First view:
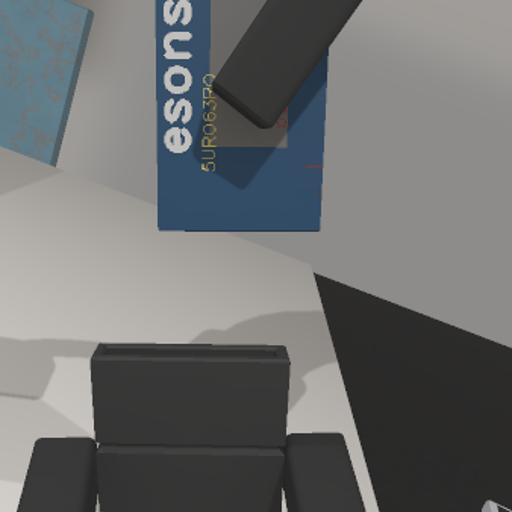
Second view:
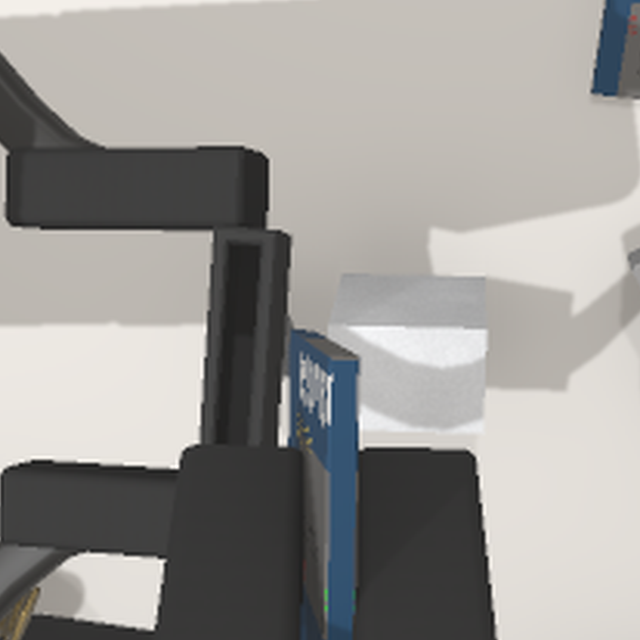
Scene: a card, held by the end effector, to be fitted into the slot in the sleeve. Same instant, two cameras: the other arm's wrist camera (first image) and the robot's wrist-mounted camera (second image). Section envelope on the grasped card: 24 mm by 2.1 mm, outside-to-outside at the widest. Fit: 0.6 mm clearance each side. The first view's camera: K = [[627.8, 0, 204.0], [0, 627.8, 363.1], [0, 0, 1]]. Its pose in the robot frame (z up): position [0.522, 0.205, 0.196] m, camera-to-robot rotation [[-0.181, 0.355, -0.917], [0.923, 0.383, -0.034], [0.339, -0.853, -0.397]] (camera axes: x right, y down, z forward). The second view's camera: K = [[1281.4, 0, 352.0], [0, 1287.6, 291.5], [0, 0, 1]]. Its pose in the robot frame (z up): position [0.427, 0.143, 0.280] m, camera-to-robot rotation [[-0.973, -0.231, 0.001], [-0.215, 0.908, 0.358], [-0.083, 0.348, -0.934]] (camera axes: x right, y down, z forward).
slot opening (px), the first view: [190, 350]
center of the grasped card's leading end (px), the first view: [238, 231]
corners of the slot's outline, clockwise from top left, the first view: [107, 345], [275, 348], [277, 355], [103, 353]
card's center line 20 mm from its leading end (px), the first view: [241, 87]
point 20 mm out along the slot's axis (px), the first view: [190, 212]
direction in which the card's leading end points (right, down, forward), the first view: [-0.01, 0.97, 0.23]
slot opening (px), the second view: [236, 367]
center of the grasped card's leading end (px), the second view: [299, 463]
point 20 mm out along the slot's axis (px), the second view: [214, 385]
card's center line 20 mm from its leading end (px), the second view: [322, 505]
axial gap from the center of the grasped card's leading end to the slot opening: 16.2 mm
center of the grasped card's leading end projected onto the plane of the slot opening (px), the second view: [306, 438]
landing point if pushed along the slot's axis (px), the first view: [235, 334]

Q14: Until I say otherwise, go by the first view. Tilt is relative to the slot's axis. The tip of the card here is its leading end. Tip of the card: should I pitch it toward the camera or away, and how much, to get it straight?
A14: Away, 8°

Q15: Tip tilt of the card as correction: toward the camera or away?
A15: As correction, the tip should be tilted 8° away from the camera.

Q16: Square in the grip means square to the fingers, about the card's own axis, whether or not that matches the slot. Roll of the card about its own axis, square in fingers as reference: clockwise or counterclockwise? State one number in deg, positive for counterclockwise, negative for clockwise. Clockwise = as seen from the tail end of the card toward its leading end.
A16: 0

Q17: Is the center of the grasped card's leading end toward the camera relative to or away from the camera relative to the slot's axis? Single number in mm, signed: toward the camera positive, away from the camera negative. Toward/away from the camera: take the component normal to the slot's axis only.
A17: -7.7

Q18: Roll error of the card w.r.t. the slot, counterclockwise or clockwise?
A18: counterclockwise

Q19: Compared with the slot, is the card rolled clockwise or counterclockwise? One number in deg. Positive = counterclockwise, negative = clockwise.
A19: 3

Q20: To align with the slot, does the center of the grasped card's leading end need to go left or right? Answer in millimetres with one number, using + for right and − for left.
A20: -6.8

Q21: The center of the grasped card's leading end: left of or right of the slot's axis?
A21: right

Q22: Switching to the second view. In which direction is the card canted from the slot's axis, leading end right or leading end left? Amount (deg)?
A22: 8° left
